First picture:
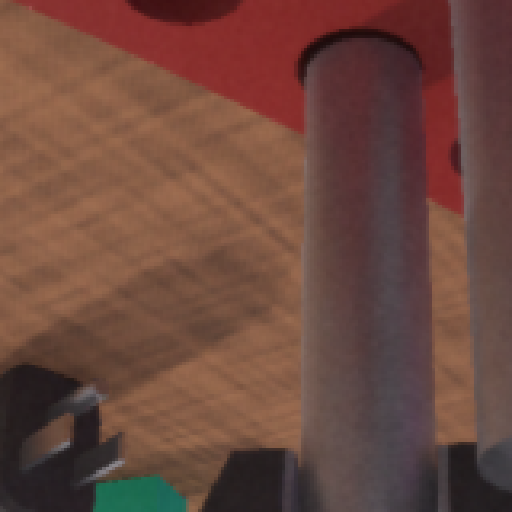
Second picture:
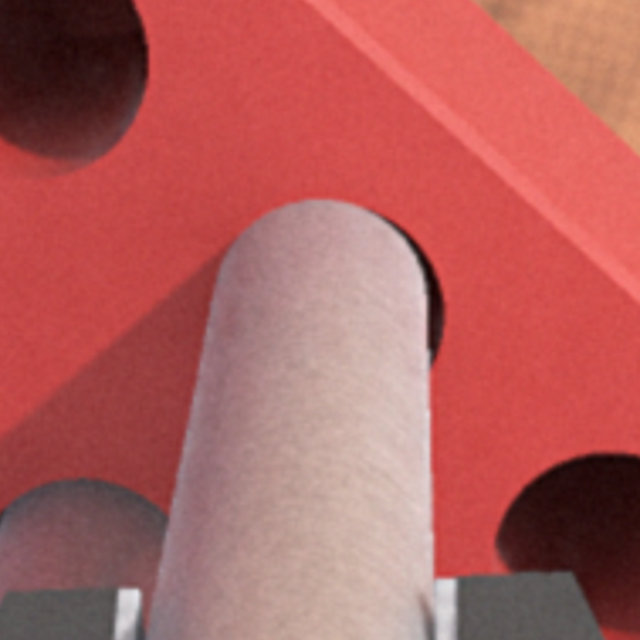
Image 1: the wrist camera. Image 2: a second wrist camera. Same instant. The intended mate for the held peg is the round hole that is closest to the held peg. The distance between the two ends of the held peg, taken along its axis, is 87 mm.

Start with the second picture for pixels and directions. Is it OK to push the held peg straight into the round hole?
No. Shift the held peg 0.5 mm right and 0.8 mm to the far side. Then push it straight in.

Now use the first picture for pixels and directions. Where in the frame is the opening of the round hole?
(359, 70)

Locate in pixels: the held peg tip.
(364, 76)

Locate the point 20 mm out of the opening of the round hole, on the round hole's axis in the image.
(361, 226)

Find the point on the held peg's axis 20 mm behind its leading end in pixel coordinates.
(366, 232)

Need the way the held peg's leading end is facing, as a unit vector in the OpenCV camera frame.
[0.00, -0.94, 0.33]

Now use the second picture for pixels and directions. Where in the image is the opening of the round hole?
(328, 317)

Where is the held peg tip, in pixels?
(320, 304)

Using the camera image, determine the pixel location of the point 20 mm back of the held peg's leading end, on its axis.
(309, 430)

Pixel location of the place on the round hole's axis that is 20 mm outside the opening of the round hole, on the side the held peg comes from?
(319, 444)

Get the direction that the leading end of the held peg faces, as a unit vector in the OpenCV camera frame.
[0.06, -0.49, 0.87]

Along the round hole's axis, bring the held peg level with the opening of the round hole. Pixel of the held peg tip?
(320, 303)

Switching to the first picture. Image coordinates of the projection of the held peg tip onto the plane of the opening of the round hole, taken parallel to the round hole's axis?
(364, 75)
